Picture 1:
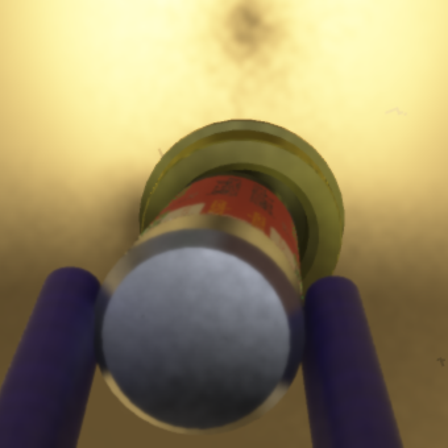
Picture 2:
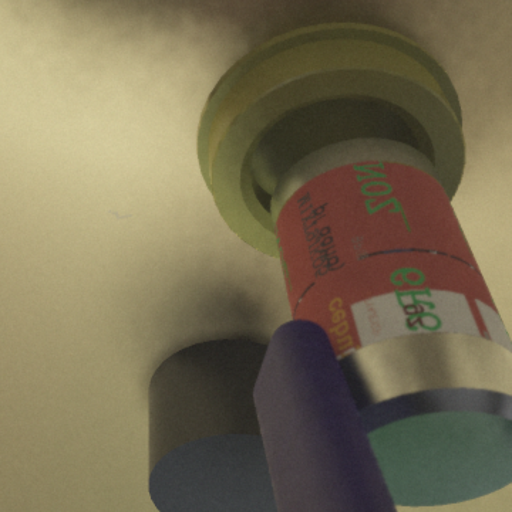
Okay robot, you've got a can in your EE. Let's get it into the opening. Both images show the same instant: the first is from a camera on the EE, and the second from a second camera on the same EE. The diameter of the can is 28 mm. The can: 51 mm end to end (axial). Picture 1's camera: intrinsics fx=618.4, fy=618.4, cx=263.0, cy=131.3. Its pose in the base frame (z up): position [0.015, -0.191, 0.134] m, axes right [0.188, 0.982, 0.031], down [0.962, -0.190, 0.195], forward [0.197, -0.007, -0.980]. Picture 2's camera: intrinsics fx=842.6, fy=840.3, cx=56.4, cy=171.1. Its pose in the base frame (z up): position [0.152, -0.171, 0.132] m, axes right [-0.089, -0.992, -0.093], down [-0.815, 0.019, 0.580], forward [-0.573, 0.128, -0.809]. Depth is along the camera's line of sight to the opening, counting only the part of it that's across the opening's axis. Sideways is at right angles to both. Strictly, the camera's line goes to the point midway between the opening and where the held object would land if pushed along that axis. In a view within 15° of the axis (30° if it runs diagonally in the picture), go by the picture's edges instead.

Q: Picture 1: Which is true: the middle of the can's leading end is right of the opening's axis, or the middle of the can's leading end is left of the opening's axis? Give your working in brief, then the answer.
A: Leading end at (229, 236), opening at (242, 237)
Gap along the axis ≈ 2.6 mm
Pushed straight in, it lands at (229, 231)
Its miss has a component of 12.5 px left
Scale that way ≈ 4.69 px/mm
Offset = 12.5 / 4.69 = 2.7 mm
=> Left

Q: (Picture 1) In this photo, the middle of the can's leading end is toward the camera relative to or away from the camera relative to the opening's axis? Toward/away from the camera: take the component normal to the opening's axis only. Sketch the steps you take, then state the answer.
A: Picture 1: leading end at (229, 236), opening at (242, 237)
Picture 2: leading end at (350, 192), opening at (335, 175)
Let g be the gap along the axis, d the offset away from picture 1's camera, and s the offset to the right in picture 1
s ≈ -2.7 mm
In picture 1 it looks -0.3 mm out along the axis: 0.36 g + 0.93 d + 0.03 s = -0.3
In picture 2 it looks 3.5 mm out along the axis: 0.61 g - 0.68 d - 0.42 s = 3.5
Solving: g = 2.5 mm, d = -1.2 mm
=> Toward

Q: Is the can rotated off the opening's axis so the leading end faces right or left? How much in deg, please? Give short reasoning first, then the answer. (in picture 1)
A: Leading end at (229, 236)
50 mm back along its center line: (196, 336)
If it were straight, that would be at (220, 374)
The difference has a component of 25.3 px left
At about 7.76 px/mm, that's 25.3 / 7.76 = 3.3 mm
Its rear end leans asin(3.3 / 50) = 4° that way, so its leading end points right
=> Right, 4°

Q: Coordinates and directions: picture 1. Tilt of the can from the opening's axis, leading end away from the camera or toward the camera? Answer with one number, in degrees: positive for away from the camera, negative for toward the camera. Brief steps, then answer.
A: If it were straight, the can would be seen about 21° from end-on
It's seen about 16° from end-on
Its rear end leans 21 - 16 = 5° toward the camera, so its leading end points away from the camera
=> 5
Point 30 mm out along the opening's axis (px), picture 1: (241, 303)
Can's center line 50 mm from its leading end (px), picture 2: (434, 455)
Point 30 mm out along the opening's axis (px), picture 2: (371, 294)
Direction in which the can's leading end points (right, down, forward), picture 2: [0.04, -0.67, 0.74]
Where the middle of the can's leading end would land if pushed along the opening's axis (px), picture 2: (348, 183)
